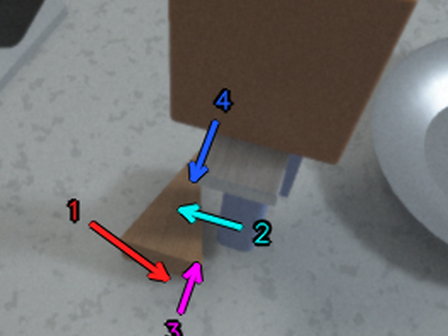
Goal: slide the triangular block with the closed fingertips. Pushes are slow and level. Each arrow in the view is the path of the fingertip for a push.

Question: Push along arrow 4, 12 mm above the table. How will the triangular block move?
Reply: It slides along with almost no turn.

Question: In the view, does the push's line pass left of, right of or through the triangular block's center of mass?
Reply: Through it

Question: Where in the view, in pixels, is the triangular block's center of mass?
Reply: [174, 226]

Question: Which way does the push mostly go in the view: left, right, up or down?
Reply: down

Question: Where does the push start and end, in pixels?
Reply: From [215, 122] to [193, 179]
